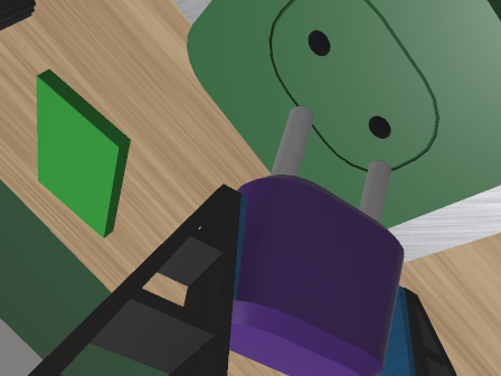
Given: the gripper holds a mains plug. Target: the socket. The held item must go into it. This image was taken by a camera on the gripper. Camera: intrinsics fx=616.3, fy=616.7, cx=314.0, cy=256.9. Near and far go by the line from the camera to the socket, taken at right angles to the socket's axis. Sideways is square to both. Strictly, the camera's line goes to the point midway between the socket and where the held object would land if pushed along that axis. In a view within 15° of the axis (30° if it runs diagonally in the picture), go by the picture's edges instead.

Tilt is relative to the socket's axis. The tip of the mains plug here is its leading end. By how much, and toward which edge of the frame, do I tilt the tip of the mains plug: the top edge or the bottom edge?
25° toward the bottom edge

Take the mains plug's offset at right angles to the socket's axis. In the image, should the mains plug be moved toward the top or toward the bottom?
Top

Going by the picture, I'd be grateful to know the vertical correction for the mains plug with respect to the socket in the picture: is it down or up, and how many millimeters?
Up, 6.5 mm

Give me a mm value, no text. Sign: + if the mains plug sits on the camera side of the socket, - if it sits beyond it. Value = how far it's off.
-3.3

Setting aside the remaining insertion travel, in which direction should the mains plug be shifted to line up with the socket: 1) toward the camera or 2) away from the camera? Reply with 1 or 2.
1
